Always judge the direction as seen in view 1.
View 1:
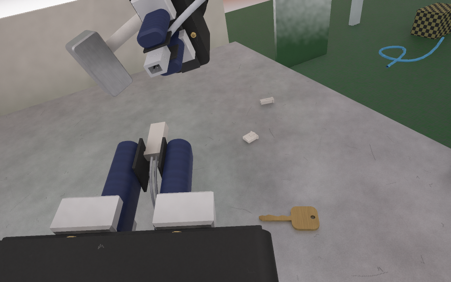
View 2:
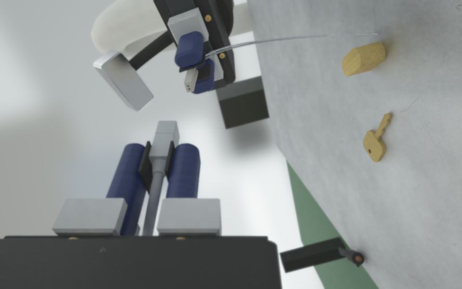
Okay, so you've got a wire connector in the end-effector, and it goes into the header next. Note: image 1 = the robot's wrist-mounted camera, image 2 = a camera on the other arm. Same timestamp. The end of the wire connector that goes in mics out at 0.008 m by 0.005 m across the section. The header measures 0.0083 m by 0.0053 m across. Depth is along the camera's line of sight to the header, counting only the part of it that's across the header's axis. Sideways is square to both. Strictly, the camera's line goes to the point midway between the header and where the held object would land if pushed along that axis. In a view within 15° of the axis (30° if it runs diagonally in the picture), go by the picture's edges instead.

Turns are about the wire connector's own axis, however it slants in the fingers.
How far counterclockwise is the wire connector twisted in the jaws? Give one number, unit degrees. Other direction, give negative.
+10

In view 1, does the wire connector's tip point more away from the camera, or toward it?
Away
